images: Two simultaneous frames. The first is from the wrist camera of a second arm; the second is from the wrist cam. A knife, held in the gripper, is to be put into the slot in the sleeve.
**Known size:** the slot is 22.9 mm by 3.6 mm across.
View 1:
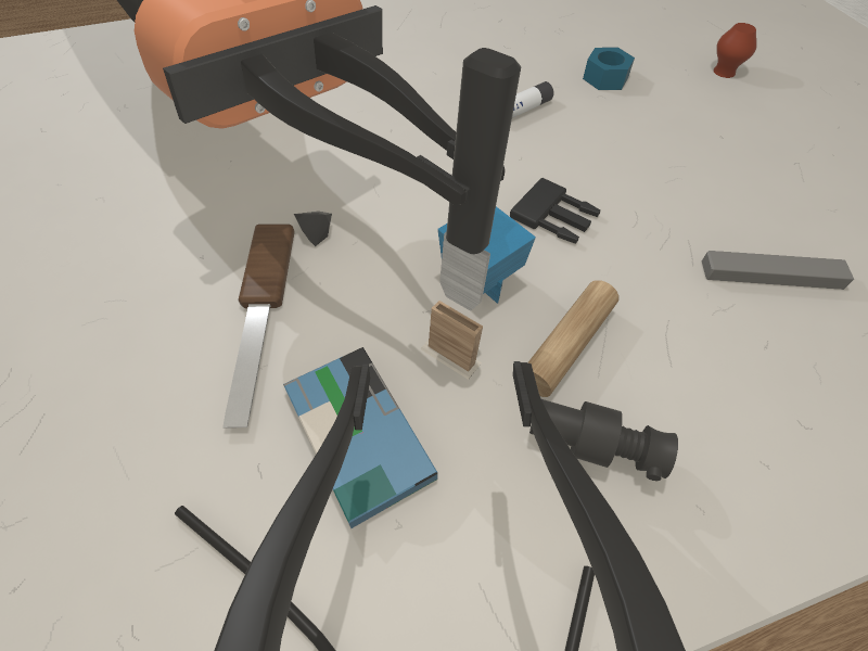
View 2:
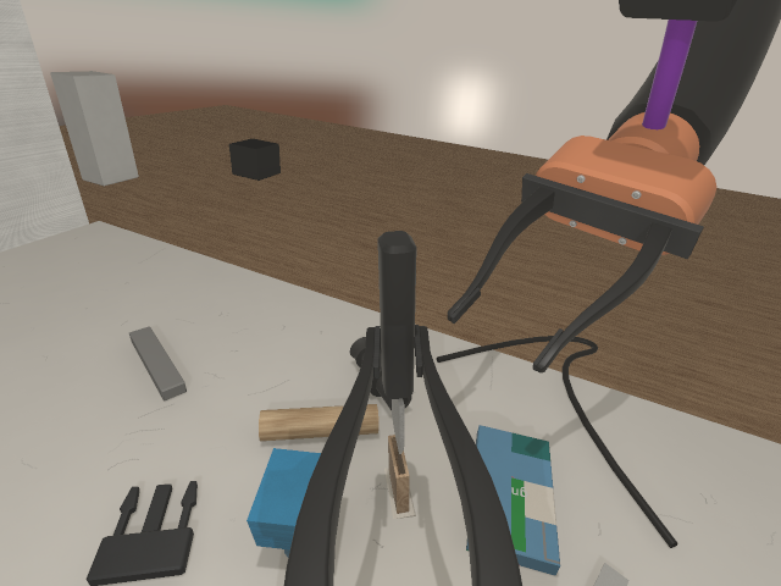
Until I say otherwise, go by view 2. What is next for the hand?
It's lined up and straight, so push it straight in.
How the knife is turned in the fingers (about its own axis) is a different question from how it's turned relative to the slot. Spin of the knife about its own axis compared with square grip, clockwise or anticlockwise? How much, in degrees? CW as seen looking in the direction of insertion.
anticlockwise, 10 degrees
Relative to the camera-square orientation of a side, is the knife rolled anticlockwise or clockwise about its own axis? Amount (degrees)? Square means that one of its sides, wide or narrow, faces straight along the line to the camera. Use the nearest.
anticlockwise, 10 degrees
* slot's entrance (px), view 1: (457,317)
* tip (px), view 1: (458,303)
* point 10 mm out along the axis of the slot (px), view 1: (459,303)
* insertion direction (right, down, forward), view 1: [-0.06, 0.63, 0.77]
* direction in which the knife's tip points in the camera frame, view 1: [-0.05, 0.63, 0.78]
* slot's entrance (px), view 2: (398,454)
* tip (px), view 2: (397,442)
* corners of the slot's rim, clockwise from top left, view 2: (390,437), (397,436), (405,473), (398,474)
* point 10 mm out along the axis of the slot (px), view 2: (397,442)
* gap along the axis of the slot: 10 mm
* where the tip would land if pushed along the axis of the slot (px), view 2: (398,455)
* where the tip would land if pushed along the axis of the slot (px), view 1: (456,316)
